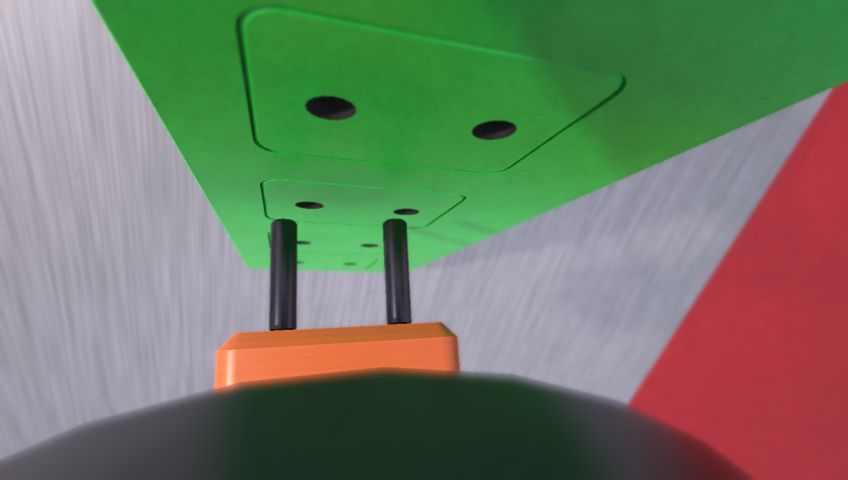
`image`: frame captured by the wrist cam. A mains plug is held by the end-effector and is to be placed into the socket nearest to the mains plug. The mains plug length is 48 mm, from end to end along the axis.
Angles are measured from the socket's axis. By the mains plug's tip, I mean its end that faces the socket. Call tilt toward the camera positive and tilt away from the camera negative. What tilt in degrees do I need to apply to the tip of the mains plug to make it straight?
+2°
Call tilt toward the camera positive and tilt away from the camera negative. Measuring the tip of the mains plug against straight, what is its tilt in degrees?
-2°
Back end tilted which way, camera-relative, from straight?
Toward the camera.
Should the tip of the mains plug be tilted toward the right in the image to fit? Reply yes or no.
yes
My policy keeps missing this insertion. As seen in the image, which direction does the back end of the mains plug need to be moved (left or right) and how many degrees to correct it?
Left, 2 degrees
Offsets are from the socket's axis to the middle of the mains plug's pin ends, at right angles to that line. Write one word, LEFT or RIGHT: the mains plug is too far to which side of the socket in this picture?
LEFT
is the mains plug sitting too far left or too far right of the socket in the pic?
too far left
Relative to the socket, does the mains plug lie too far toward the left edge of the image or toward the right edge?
It lies too far toward the left edge.
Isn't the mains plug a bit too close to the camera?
Yes
